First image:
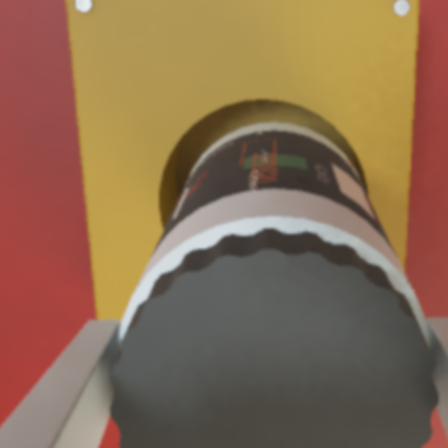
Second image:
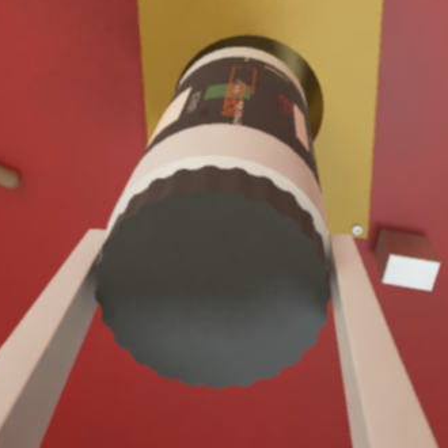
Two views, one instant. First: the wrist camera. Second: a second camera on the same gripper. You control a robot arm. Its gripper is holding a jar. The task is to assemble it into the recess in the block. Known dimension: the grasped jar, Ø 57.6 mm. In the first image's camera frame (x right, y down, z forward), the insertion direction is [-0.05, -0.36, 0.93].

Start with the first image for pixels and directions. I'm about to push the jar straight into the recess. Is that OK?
Yes. It's lined up and straight, so push it straight in.
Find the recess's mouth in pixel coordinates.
(264, 206)
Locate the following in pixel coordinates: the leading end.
(274, 213)
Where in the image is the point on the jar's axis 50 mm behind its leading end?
(275, 263)
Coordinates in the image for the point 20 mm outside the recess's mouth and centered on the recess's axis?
(263, 223)
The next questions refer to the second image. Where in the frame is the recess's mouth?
(248, 108)
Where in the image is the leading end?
(240, 110)
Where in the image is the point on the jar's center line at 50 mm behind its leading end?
(232, 157)
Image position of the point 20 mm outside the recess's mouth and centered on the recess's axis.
(246, 125)
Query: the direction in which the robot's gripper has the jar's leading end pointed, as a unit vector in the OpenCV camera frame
[0.05, -0.32, 0.95]
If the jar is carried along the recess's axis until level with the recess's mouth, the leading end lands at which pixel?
(240, 106)
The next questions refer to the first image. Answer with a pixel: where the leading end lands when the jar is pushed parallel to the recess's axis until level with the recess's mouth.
(274, 209)
